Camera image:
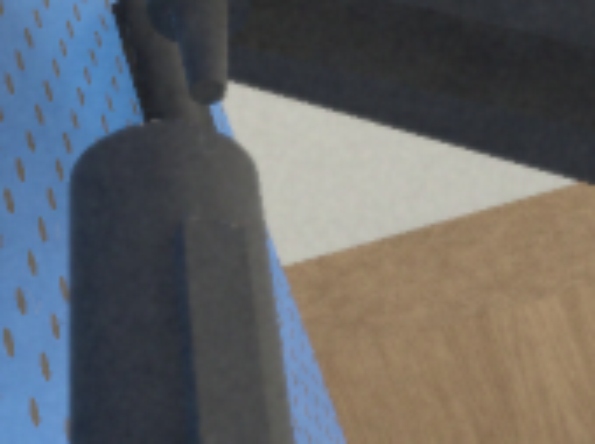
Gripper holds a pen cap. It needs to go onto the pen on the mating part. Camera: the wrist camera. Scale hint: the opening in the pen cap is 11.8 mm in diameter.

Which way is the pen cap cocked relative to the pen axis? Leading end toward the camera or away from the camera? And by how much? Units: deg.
0.0°

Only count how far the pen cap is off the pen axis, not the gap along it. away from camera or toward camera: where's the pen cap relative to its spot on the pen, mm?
toward camera, 3 mm
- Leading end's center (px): [163, 182]
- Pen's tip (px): [208, 92]
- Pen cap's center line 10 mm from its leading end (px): [171, 294]
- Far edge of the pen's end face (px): [208, 105]
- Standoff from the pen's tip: 11 mm
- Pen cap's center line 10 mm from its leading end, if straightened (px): [171, 294]
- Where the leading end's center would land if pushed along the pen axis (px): [156, 76]
